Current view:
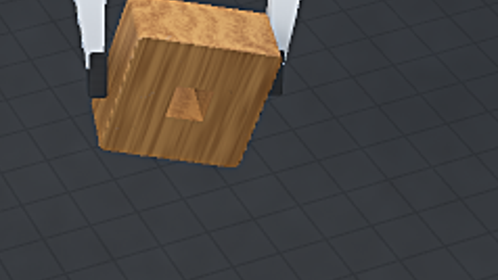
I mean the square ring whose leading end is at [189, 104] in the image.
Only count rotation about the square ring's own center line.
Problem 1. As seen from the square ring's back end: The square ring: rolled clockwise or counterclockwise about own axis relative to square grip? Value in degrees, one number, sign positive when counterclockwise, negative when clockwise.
11
